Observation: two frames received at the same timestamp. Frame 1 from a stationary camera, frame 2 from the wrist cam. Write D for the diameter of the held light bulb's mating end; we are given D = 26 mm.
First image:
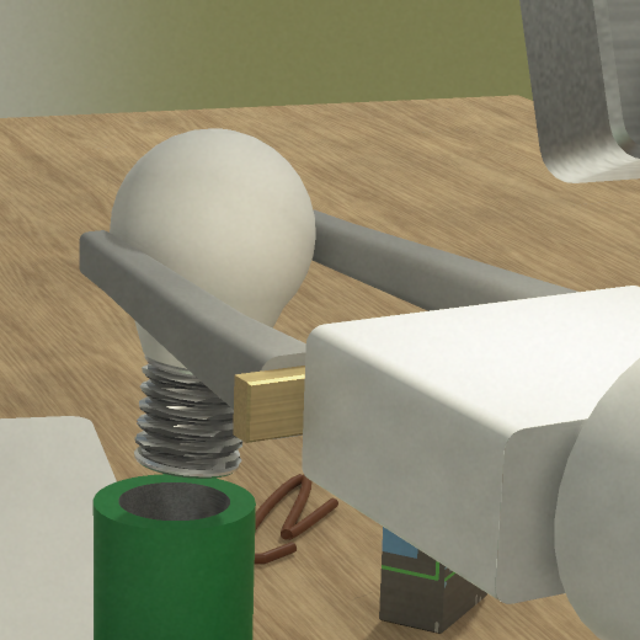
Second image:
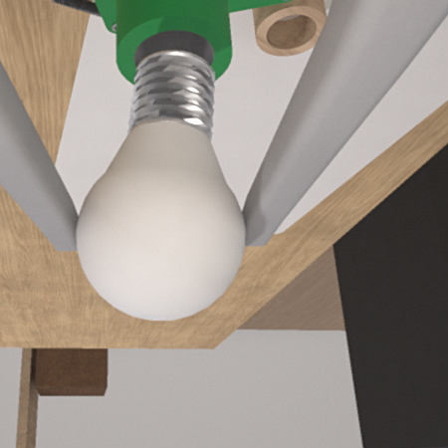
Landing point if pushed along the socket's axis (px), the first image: [185, 509]
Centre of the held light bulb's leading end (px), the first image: [186, 463]
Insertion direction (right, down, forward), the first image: [-0.02, 0.94, 0.33]

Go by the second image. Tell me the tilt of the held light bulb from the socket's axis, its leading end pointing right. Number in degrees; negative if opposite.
6

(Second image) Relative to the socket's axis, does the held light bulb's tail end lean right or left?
Left
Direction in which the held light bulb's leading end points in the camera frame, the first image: [-0.12, 0.95, 0.28]
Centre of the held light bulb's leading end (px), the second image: [175, 75]
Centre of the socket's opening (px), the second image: [173, 58]
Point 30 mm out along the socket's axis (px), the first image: [175, 381]
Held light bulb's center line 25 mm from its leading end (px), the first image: [198, 360]
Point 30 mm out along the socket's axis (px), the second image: [177, 135]
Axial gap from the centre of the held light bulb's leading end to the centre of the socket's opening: 11 mm
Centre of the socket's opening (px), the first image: [174, 501]
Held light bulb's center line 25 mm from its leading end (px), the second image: [168, 143]
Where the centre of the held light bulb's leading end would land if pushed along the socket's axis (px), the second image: [173, 46]

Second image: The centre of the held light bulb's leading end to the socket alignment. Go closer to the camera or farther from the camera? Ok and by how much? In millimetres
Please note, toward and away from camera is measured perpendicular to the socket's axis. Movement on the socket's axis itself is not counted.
6 mm farther

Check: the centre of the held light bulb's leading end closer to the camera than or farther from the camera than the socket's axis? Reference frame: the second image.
Closer
